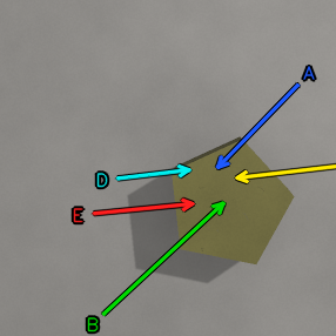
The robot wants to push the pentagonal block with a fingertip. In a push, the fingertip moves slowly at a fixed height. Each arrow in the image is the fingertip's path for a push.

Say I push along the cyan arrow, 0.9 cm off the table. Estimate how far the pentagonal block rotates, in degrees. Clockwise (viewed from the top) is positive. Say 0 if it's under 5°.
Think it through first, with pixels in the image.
The push goes from (118, 178) to (188, 169).
In the image, it goes mostly right.
The center of mass is at (228, 200).
The push's line passes above the center of mass.
Pushing right, above the center of mass, turns it clockwise.
Answer: 17
